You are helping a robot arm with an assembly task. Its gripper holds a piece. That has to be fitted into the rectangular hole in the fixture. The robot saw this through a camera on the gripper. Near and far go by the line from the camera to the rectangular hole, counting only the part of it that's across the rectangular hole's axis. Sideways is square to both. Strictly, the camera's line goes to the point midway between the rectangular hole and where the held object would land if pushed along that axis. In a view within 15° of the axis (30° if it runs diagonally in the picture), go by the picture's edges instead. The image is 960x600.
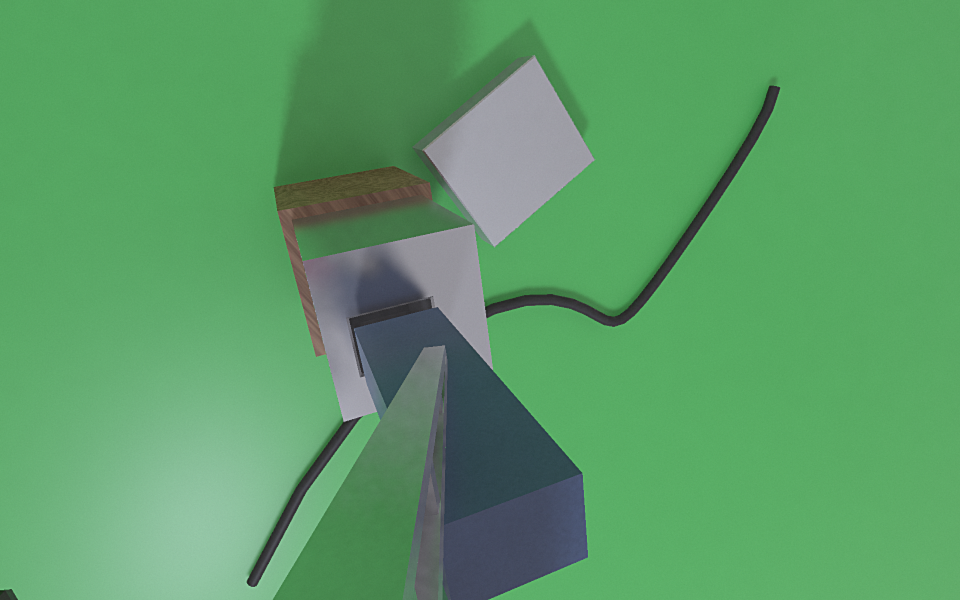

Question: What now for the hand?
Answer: It's lined up and straight, so slide it straight in.

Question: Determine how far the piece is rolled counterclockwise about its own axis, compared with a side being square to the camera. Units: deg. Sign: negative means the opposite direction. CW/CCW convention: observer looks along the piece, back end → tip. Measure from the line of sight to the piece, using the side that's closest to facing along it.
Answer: -17
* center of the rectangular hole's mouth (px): (396, 336)
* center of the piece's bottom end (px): (402, 345)
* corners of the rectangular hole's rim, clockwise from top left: (349, 319), (431, 298), (440, 352), (362, 374)
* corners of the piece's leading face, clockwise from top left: (353, 328), (437, 306), (446, 361), (366, 384)
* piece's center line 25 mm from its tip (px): (428, 391)
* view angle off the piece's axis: 27°
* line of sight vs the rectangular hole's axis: 25°
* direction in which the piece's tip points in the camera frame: [-0.35, -0.31, 0.88]
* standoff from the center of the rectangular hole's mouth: 6 mm
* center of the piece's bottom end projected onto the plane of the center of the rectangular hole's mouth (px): (396, 336)
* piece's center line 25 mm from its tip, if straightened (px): (428, 391)
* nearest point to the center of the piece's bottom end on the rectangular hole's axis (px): (401, 345)
